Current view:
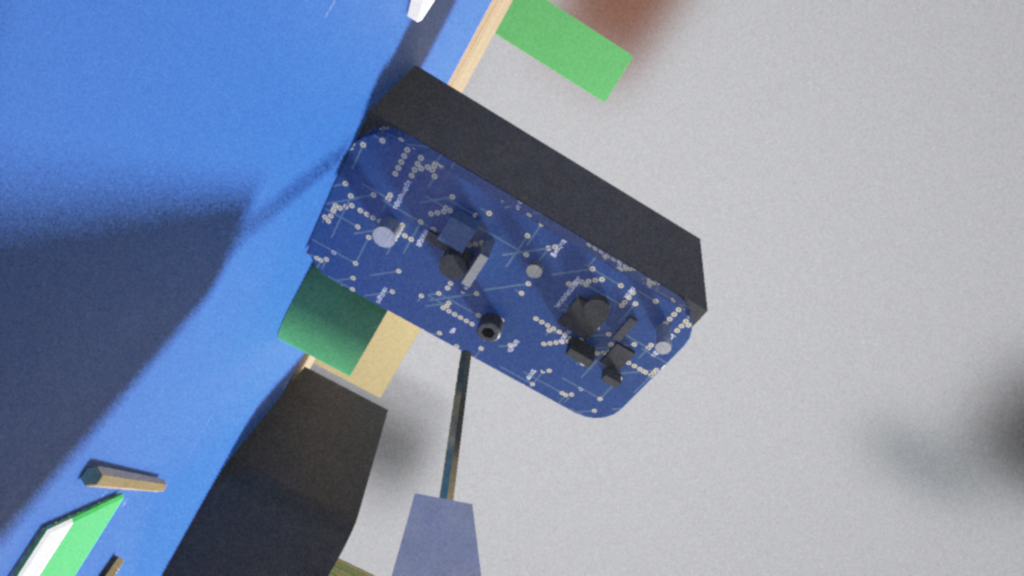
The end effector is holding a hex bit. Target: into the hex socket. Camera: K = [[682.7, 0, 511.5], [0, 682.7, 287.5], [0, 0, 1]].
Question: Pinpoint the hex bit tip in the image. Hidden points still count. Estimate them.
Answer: (465, 353)
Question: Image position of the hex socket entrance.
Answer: (488, 332)
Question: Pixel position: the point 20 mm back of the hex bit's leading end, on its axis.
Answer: (459, 403)
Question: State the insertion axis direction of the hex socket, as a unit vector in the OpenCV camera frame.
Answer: [0.17, -0.55, 0.82]
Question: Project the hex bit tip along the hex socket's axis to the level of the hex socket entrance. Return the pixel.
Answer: (471, 337)
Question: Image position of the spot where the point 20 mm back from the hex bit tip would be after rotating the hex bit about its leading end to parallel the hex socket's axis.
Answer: (447, 405)
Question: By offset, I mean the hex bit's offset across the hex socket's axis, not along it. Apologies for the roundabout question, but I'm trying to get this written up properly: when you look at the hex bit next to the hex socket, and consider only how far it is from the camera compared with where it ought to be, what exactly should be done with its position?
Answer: Move it closer to the camera
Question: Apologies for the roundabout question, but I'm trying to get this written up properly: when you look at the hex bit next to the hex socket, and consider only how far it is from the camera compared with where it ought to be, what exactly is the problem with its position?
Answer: It's too far from the camera
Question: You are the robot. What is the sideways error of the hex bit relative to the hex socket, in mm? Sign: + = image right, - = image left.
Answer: -3.8 mm
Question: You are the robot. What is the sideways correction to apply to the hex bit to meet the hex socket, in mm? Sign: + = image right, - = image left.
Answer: +3.8 mm
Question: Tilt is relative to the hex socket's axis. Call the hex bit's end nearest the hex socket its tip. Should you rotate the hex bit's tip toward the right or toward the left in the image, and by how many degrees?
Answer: Toward the right, 8°
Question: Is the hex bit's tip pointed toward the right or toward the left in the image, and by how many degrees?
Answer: Toward the left, 8°
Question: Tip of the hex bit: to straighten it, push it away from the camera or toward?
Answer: Toward
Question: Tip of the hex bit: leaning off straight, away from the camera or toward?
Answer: Away
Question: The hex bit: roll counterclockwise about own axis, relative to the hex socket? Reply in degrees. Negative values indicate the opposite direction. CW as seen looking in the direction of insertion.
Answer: +15
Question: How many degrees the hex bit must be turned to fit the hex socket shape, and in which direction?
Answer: 15° clockwise
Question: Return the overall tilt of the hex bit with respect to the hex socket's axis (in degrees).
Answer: 9
